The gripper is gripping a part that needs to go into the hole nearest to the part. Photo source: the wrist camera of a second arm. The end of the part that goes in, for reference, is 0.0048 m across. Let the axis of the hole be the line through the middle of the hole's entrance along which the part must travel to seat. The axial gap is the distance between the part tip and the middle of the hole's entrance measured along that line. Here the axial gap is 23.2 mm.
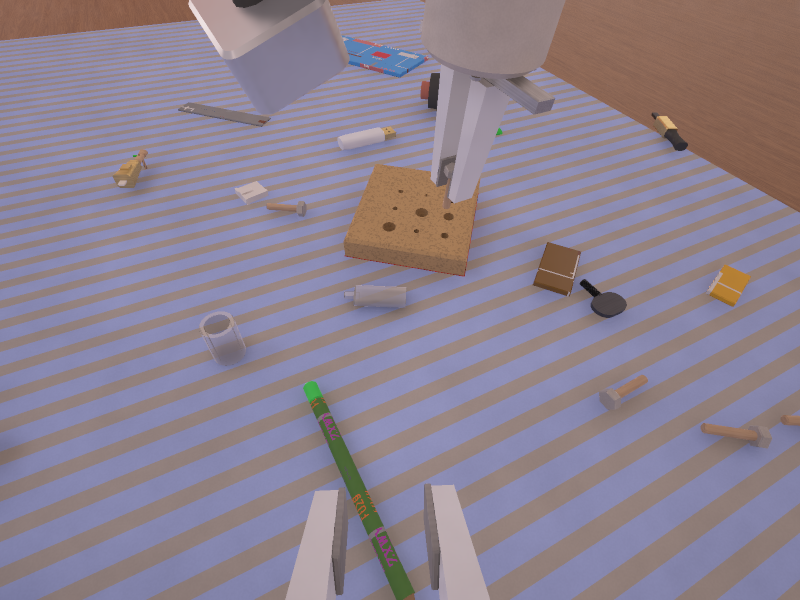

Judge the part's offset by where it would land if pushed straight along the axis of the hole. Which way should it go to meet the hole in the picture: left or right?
Right
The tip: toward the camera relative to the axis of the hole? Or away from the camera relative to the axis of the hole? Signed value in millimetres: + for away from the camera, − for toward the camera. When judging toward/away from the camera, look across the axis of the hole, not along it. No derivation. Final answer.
0.5
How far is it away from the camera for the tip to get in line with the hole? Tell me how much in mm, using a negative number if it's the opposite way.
-0.5
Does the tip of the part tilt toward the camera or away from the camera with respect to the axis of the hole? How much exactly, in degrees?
Hard to tell from this view: somewhere between 11.0° toward and 26.0° away. I'd look again from closer, or from another side.
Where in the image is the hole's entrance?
[444, 235]
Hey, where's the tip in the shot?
[445, 207]
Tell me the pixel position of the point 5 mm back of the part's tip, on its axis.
[447, 200]
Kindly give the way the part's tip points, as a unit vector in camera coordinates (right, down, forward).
[-0.10, 0.63, 0.77]
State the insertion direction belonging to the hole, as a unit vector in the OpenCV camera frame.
[-0.01, 0.60, 0.80]
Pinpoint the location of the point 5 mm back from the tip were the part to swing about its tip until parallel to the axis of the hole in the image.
[446, 200]
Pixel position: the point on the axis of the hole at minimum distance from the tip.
[447, 208]
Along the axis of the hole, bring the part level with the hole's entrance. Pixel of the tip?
[442, 234]
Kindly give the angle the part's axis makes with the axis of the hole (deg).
5.5°
